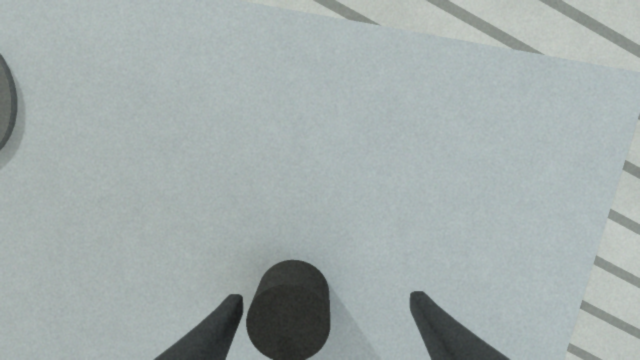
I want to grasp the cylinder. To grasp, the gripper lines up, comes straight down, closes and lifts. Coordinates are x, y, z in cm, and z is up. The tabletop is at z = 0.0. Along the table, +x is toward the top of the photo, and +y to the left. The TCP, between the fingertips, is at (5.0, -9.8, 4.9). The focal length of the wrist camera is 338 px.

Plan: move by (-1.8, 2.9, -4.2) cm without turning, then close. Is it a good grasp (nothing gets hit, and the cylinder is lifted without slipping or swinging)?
Yes
